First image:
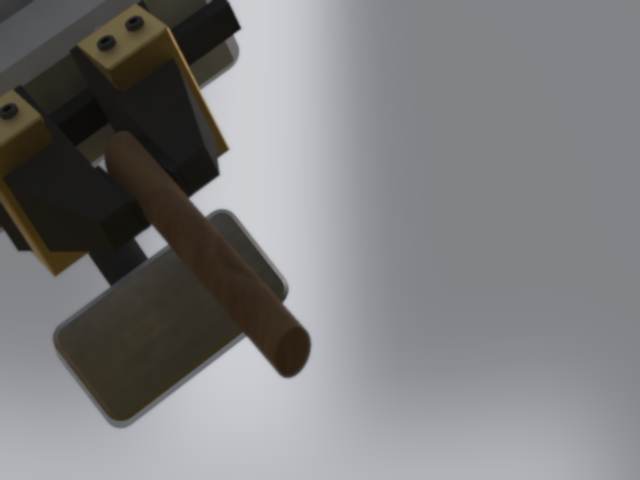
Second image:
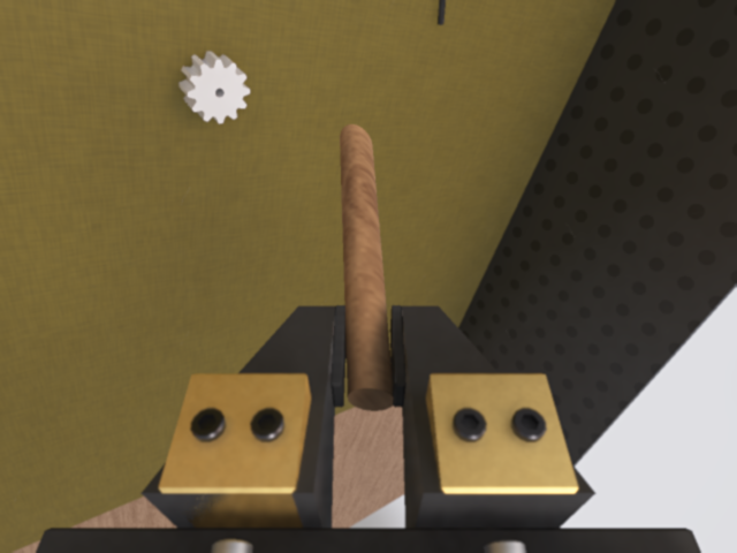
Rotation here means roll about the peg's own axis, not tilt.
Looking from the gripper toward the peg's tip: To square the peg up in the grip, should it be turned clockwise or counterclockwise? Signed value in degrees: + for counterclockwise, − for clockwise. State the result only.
-17

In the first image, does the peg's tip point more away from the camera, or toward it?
toward

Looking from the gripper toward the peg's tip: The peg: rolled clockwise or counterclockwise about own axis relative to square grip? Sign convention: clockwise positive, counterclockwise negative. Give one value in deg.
-17
